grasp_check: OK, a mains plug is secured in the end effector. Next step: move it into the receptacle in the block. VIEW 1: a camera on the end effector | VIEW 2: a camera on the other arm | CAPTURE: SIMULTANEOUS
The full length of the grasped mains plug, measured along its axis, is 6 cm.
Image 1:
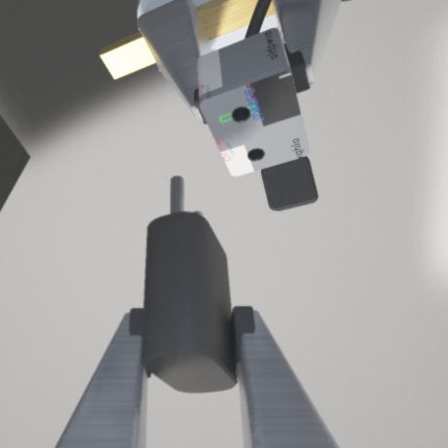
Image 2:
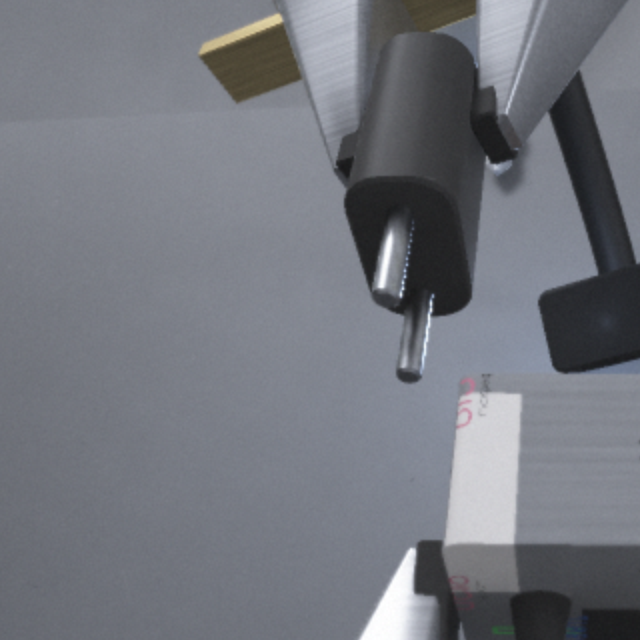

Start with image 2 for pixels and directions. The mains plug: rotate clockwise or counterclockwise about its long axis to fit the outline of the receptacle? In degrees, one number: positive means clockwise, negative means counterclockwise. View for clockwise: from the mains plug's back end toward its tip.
-2
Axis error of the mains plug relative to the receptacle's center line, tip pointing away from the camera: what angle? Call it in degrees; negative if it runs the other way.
0
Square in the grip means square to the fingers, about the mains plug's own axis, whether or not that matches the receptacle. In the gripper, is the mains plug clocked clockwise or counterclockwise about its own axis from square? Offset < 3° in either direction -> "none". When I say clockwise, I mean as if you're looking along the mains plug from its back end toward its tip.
counterclockwise
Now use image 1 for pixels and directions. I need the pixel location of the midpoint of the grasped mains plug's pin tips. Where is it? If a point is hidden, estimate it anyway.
[187, 197]
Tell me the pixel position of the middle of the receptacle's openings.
[248, 135]
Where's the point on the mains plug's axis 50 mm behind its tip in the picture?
[191, 340]
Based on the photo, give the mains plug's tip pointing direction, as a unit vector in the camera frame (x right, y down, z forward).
[0.00, -0.81, 0.59]
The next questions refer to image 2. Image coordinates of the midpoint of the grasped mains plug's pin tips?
[397, 341]
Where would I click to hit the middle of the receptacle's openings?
[545, 444]
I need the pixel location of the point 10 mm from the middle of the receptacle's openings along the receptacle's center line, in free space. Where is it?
[546, 389]
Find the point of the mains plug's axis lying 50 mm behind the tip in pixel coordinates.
[430, 138]
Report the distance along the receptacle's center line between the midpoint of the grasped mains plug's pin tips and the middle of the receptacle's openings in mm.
17.4 mm
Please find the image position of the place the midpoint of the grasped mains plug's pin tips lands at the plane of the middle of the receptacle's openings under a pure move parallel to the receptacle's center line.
[382, 434]
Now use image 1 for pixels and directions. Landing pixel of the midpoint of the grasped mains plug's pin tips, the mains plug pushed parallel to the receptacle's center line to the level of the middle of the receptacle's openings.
[186, 160]
